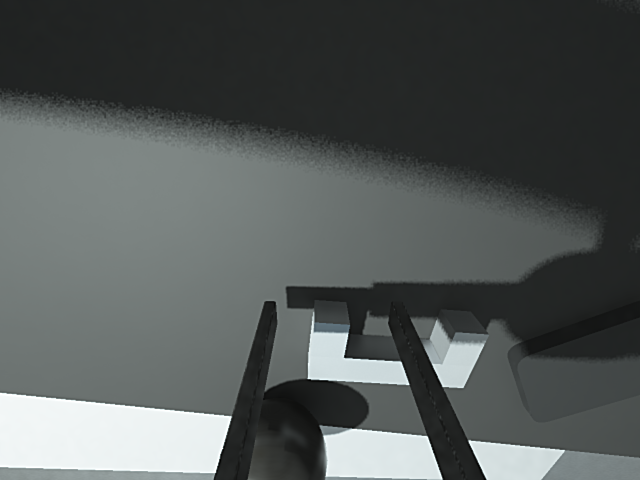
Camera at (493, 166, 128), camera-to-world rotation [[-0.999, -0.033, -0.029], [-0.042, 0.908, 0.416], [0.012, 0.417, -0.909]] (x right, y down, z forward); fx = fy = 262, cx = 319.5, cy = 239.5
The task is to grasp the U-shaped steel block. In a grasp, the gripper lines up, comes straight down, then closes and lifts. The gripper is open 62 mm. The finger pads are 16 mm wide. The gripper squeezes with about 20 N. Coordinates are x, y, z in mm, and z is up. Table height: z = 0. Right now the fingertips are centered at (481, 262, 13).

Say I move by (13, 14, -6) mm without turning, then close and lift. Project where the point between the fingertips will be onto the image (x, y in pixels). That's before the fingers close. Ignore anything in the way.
(309, 323)

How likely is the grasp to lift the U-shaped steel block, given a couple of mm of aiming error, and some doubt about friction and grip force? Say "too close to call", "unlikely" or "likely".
likely

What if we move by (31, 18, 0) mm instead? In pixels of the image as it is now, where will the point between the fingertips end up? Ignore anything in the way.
(277, 335)

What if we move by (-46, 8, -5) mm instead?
(410, 318)

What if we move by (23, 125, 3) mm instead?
(291, 447)

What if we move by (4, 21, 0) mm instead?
(323, 339)
